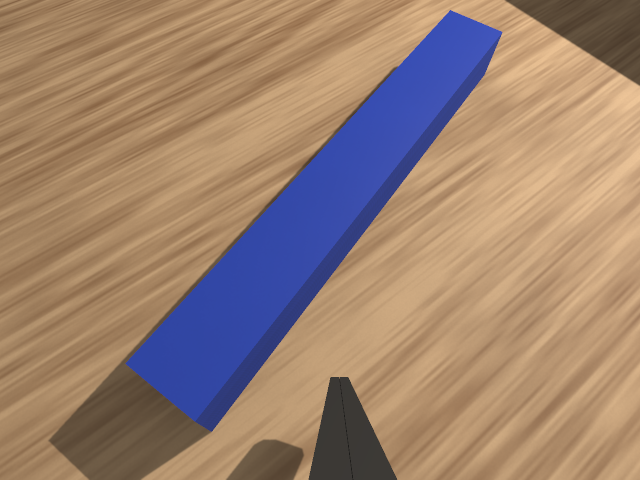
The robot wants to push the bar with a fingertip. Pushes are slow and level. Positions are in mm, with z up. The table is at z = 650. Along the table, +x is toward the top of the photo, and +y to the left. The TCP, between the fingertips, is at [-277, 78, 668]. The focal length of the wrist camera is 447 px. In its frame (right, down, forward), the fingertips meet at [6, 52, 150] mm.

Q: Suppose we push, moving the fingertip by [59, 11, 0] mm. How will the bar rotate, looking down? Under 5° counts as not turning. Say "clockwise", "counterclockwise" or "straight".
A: clockwise
